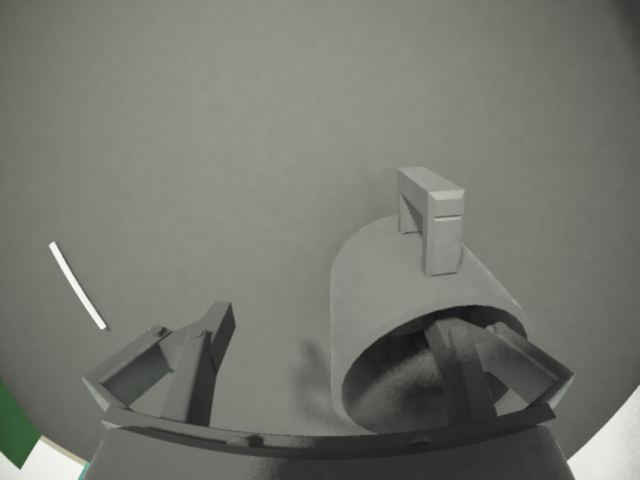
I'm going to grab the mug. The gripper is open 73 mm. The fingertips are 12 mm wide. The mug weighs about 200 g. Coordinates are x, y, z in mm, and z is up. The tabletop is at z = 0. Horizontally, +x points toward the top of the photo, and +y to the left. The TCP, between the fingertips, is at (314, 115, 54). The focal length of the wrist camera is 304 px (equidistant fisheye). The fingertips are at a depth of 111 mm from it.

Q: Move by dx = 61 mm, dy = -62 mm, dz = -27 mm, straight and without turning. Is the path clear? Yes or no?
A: No

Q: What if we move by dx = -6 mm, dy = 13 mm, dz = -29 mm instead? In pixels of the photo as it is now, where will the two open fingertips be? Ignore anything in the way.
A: (226, 288) and (379, 288)

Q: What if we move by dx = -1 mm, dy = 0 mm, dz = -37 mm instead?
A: (253, 272) and (402, 271)

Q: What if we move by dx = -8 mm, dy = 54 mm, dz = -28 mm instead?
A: (154, 287) and (289, 291)

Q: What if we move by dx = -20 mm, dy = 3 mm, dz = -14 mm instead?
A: (241, 330) and (401, 329)

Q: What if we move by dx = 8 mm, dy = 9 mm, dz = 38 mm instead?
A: (167, 366) and (432, 372)

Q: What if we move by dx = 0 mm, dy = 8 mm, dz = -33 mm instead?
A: (235, 273) and (387, 272)

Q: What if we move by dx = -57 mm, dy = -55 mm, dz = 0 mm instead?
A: (364, 407) and (495, 391)
